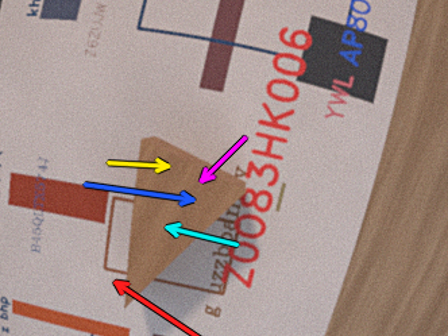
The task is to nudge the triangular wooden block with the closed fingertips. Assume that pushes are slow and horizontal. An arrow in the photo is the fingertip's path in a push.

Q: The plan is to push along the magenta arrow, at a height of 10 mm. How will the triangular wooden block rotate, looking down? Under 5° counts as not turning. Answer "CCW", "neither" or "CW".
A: neither
